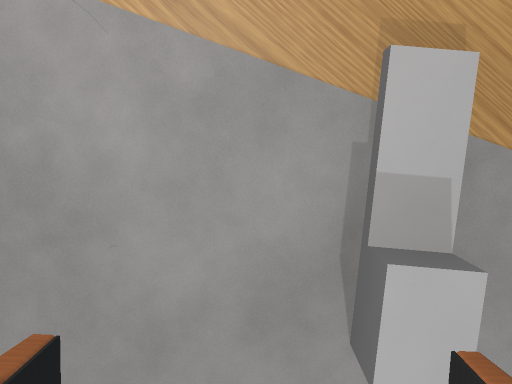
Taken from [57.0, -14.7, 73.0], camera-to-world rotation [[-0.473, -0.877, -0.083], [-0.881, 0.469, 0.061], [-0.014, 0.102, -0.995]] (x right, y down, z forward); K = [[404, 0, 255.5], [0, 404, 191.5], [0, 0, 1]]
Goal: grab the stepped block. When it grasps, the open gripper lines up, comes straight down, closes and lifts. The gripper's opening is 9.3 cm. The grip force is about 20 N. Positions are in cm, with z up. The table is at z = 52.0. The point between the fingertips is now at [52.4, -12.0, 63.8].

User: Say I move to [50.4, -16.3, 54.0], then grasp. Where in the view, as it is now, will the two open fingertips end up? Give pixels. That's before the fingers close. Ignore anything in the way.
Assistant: [257, 252] and [452, 260]

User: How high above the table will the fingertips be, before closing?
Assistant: 2.0 cm

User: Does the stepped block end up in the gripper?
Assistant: No.

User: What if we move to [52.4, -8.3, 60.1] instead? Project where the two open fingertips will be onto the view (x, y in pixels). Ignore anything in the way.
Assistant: [20, 357] and [297, 368]
